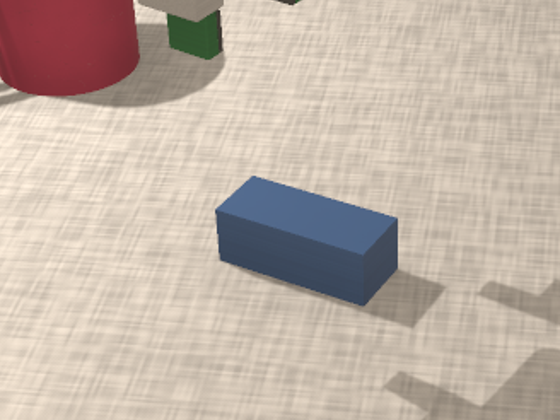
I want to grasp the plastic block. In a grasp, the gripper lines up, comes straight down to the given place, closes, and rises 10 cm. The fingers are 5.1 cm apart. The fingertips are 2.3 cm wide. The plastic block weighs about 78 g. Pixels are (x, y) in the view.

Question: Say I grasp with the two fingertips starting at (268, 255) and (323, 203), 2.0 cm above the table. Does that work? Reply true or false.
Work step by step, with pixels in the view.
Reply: Way in: clear.
The fingers overlap it by 1.1 cm from their tips.
Width at the pads: 3.4 cm
Once gripped, the pads press on it head-on.
Weight: about 78 g
Center of mass: (306, 239), 0.6 cm horizontally from the middle of where it's gripped
The pads can hold that.
Answer: true
